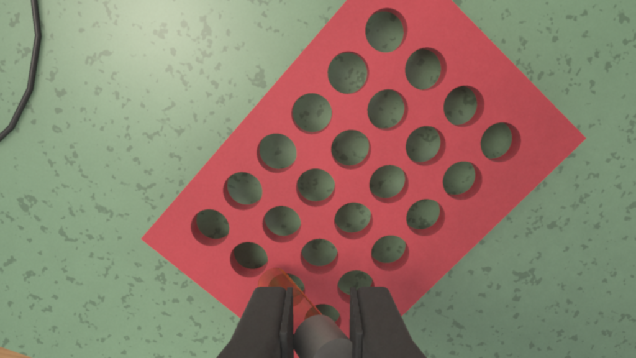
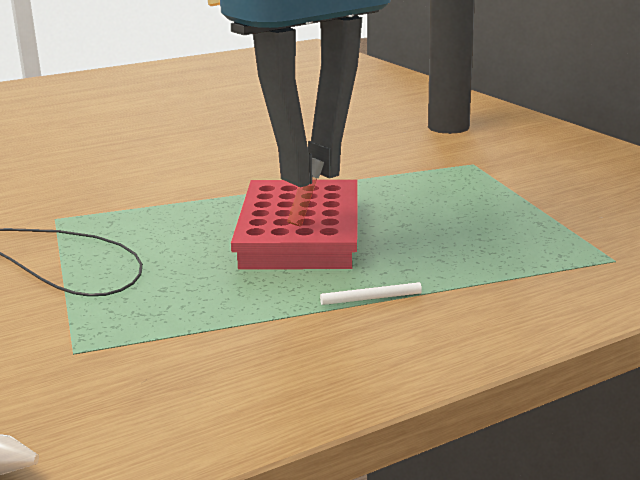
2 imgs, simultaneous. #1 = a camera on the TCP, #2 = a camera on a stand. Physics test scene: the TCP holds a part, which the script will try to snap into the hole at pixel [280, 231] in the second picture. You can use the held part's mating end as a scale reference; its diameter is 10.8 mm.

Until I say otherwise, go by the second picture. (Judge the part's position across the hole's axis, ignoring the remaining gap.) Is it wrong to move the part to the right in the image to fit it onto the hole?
Yes
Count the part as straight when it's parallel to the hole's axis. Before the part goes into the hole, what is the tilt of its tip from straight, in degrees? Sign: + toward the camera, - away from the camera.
+14°
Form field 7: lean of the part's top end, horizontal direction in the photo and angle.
Right, 20°
